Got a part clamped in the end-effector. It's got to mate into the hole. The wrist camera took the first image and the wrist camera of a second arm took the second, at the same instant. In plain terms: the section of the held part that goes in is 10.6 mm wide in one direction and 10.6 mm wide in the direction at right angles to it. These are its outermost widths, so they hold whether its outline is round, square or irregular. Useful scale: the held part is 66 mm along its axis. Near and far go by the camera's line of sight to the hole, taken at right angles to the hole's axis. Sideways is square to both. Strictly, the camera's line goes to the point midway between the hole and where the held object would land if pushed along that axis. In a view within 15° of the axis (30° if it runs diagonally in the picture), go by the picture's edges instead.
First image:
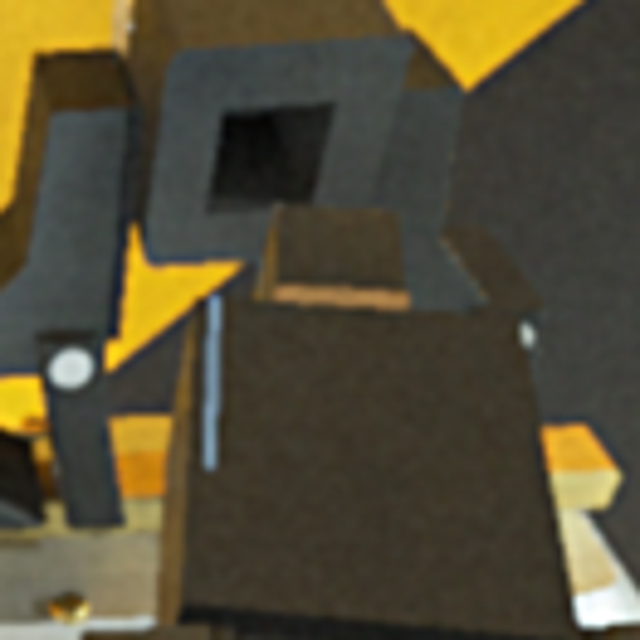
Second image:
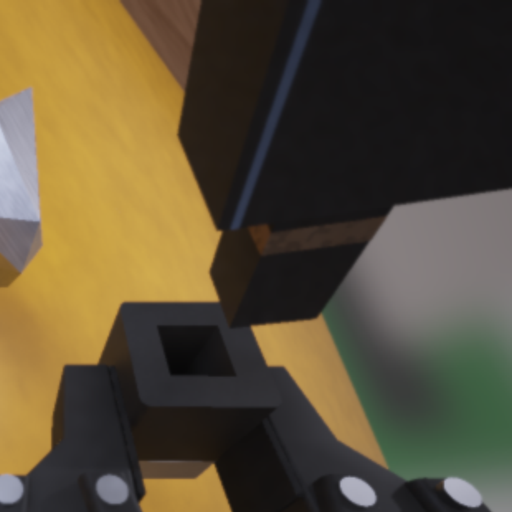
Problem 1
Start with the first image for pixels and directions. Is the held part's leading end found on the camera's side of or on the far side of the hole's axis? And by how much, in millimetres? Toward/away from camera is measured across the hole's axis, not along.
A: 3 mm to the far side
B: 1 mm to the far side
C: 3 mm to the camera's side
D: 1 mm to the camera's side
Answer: A
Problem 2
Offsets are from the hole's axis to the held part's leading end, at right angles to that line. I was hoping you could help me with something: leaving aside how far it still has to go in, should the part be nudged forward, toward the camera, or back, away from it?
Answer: forward
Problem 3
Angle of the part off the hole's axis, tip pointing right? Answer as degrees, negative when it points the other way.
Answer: 10
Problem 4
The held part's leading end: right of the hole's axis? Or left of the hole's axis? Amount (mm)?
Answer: right, 1 mm
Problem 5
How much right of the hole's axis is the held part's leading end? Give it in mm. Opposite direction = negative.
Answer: 1
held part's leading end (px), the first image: [321, 257]
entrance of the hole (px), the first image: [268, 160]
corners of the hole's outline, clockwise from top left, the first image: [222, 109], [337, 101], [311, 208], [204, 215]
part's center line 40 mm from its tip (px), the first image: [336, 560]
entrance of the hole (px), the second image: [195, 349]
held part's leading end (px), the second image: [258, 296]
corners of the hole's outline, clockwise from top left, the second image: [156, 325], [218, 325], [236, 376], [170, 375]
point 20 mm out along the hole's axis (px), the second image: [259, 254]
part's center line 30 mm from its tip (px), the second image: [383, 37]
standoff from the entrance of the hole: 14 mm
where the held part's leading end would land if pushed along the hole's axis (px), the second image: [211, 358]
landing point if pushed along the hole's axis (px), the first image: [287, 177]
